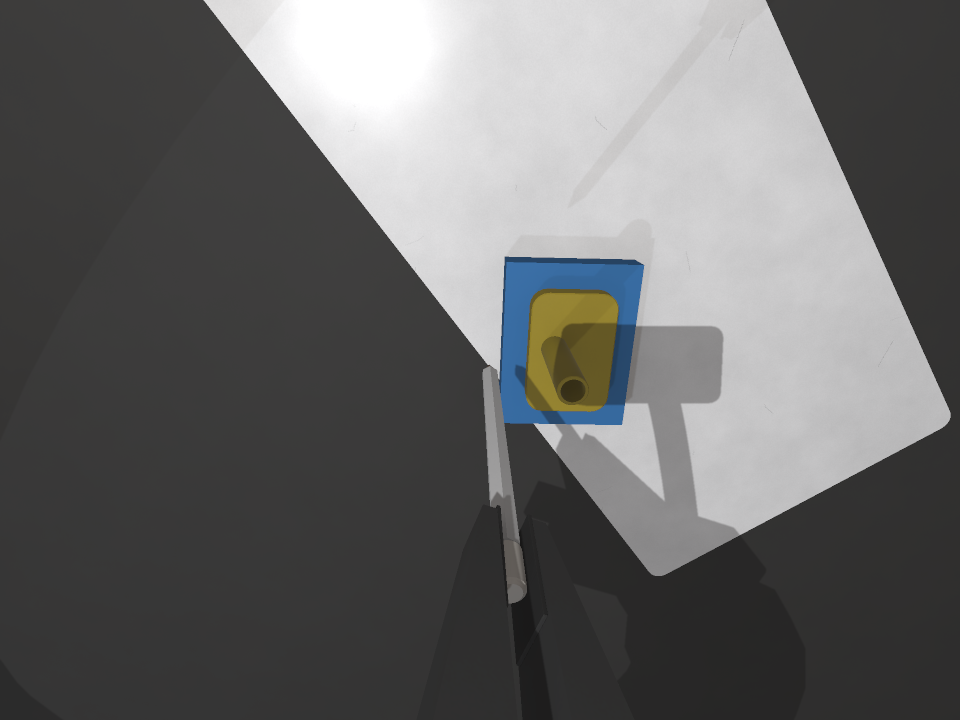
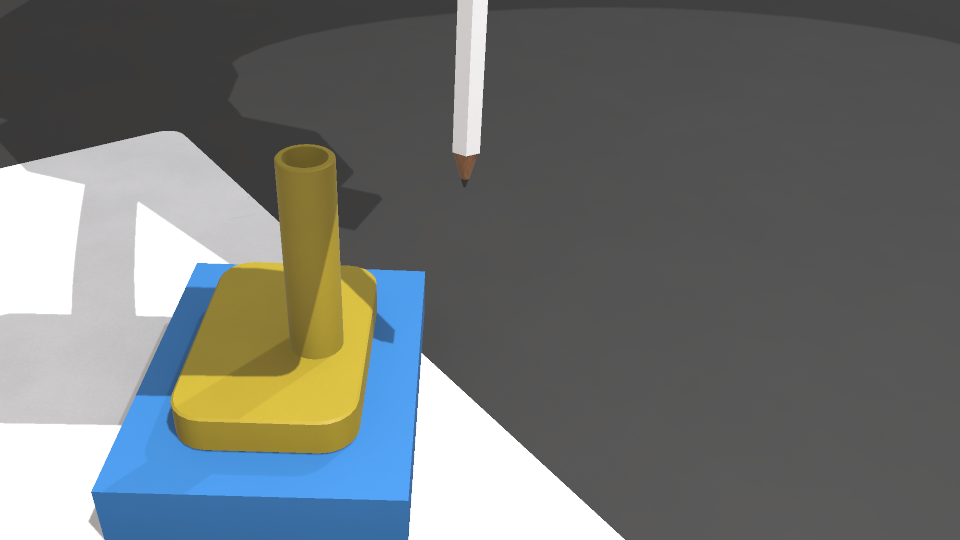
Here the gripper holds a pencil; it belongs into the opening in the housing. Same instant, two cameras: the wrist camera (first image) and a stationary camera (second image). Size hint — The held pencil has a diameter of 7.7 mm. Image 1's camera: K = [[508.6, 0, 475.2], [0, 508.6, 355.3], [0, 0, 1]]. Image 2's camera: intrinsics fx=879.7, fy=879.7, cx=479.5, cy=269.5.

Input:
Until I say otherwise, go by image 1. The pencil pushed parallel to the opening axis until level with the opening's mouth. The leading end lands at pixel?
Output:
x=489, y=365
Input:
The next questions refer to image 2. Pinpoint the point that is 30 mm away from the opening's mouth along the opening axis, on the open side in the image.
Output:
x=297, y=46
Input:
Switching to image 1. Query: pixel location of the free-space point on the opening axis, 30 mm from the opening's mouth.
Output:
x=585, y=419
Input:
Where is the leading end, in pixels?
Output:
x=489, y=365
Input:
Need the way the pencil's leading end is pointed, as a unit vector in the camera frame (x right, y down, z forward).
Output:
[-0.01, -0.35, 0.94]
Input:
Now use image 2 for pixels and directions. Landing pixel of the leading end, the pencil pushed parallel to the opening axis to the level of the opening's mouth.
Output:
x=464, y=187
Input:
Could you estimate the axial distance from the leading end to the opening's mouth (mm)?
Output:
0.2
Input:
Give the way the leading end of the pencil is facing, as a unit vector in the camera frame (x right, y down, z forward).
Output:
[-0.05, 0.83, 0.56]
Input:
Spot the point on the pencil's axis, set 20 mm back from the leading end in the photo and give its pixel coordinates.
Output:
x=467, y=113
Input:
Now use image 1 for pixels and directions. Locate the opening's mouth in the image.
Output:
x=573, y=391
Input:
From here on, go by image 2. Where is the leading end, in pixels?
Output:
x=464, y=186
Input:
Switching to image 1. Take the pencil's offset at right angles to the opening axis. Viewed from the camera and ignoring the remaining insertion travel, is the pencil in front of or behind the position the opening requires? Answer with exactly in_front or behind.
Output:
in_front
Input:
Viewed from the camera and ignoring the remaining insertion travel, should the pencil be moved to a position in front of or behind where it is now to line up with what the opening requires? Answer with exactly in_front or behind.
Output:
behind
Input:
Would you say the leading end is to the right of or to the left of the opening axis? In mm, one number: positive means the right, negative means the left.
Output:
-36.1
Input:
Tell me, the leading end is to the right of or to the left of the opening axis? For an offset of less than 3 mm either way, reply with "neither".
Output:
Left
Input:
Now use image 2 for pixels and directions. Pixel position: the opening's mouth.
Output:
x=304, y=156
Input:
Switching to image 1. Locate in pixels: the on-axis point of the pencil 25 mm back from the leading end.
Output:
x=491, y=386
